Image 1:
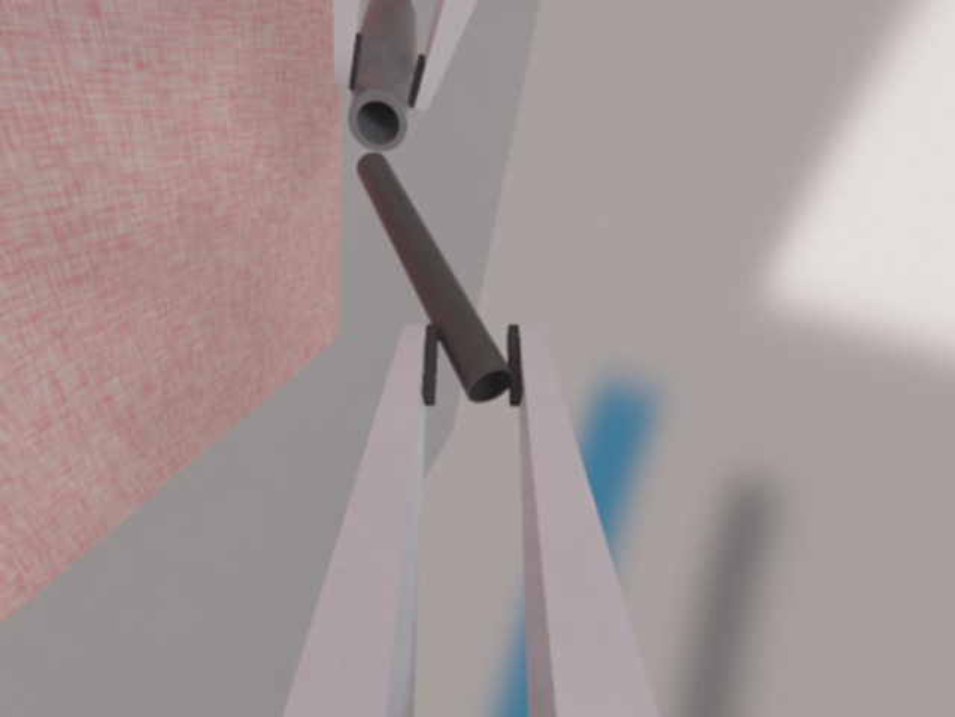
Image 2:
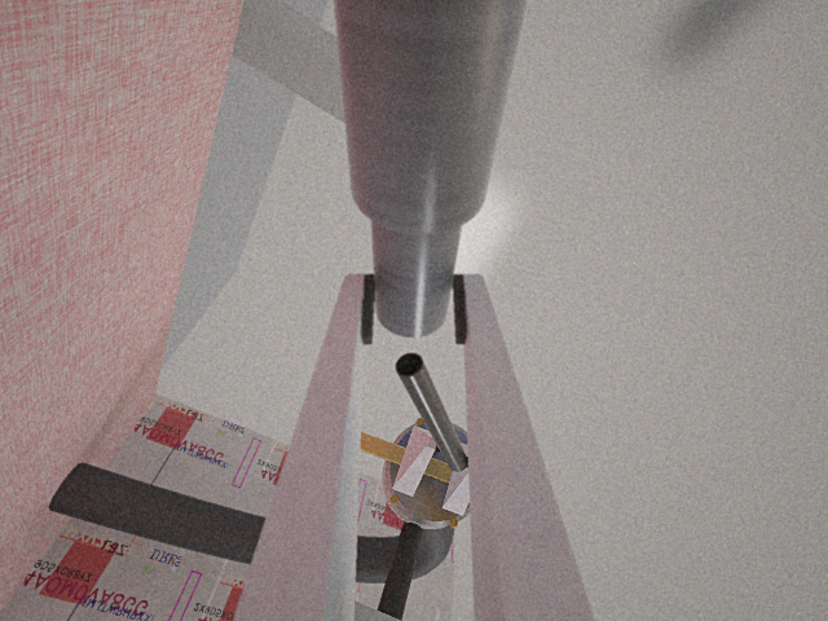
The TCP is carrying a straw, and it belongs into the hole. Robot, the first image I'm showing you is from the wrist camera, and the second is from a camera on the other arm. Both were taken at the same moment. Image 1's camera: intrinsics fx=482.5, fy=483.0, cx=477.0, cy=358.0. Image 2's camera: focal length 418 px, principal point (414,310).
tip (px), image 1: (373,168)
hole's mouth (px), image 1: (378,123)
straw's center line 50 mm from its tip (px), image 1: (438,290)
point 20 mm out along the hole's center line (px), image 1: (374,153)
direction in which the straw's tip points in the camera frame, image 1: [-0.39, -0.71, 0.59]
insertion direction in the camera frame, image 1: [-0.09, -0.73, 0.68]
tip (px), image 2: (409,364)
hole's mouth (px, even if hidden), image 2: (411,308)
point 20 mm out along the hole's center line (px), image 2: (409,353)
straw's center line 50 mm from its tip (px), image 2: (445,436)
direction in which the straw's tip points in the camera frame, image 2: [-0.26, -0.64, -0.72]
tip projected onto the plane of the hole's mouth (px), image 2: (412,306)
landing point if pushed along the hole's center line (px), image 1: (378,125)
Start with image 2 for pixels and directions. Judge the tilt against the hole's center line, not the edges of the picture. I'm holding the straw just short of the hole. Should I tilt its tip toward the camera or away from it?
Toward the camera.
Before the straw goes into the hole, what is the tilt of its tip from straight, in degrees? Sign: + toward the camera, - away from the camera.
-2°
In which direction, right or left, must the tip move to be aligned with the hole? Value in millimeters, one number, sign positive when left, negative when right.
0
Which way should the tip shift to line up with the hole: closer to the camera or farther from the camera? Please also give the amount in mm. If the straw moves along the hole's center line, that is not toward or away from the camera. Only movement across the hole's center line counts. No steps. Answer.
closer, 1 mm
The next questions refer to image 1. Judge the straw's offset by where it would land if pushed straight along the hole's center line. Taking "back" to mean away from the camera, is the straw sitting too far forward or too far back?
too far back
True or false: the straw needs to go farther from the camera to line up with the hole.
False
